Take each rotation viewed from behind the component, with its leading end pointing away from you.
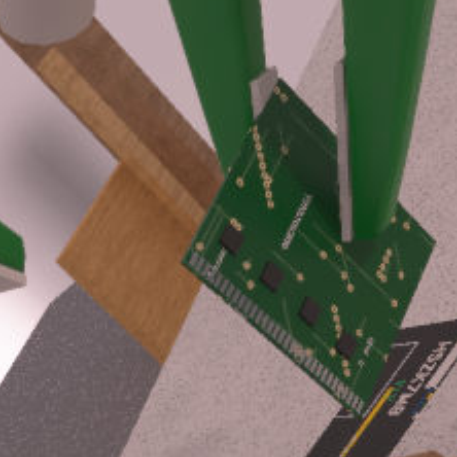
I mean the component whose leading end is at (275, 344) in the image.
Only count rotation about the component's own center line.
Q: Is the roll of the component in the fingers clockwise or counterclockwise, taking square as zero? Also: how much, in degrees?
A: Clockwise, 28 degrees
